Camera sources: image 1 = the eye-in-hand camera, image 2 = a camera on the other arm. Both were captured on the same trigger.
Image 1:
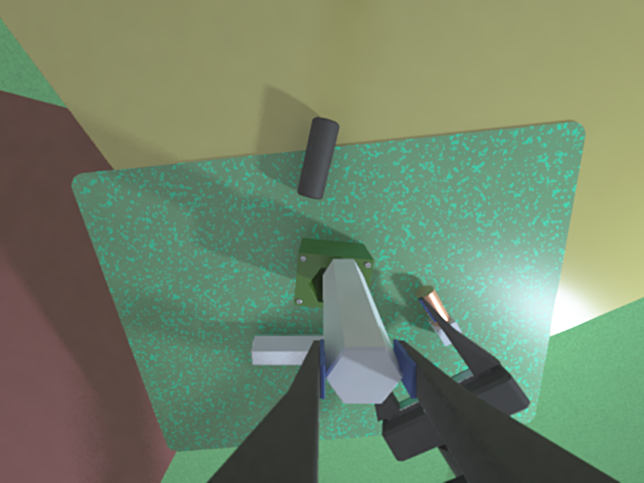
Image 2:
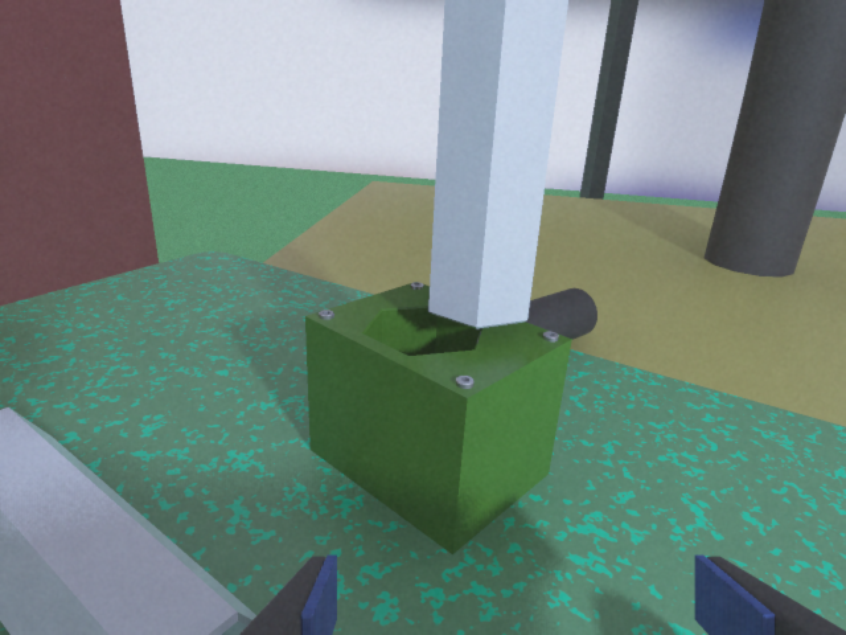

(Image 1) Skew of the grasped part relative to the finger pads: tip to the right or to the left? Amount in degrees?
0°
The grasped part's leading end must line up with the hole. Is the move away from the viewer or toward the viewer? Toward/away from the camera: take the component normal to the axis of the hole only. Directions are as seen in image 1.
Away
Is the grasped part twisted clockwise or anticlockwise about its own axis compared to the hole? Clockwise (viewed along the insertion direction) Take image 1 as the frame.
Anticlockwise
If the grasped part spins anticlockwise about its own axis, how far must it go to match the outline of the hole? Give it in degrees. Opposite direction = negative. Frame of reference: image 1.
-6
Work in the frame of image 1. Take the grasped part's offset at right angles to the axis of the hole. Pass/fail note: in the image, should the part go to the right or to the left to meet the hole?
To the left
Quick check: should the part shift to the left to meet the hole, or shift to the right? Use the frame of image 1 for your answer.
It should shift to the left.
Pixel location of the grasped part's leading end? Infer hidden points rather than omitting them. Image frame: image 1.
(342, 275)
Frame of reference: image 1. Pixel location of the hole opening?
(330, 286)
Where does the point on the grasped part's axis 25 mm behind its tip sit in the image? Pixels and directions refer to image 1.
(345, 286)
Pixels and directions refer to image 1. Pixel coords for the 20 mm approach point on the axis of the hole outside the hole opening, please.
(331, 295)
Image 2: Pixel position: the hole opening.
(425, 328)
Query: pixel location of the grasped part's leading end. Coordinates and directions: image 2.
(478, 308)
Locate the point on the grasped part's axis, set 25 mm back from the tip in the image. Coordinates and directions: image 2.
(484, 240)
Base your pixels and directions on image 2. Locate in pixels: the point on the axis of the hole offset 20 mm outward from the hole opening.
(428, 274)
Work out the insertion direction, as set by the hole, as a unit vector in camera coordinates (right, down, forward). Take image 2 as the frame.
[-0.05, 0.91, 0.41]
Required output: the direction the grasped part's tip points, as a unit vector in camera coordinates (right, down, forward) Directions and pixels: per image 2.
[-0.05, 0.91, 0.40]
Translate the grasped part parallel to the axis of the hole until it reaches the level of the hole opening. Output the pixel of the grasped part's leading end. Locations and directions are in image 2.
(476, 324)
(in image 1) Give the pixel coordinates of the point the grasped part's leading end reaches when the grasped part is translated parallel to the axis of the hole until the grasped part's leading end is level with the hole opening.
(342, 272)
